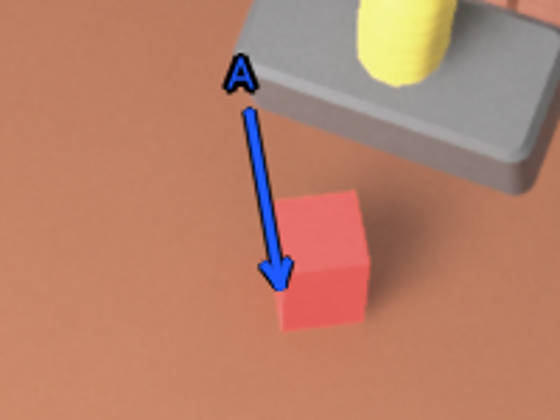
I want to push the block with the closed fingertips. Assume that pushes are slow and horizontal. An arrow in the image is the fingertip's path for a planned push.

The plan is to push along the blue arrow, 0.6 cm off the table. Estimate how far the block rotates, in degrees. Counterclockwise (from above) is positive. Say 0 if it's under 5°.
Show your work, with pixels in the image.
The push goes from (249, 112) to (280, 285).
In the image, it goes mostly down.
The center of mass is at (318, 262). Projected to the push's height, it's at (317, 278).
The push's line passes left of the center of mass.
Pushing down, left of the center of mass, turns it counterclockwise.
Answer: 50
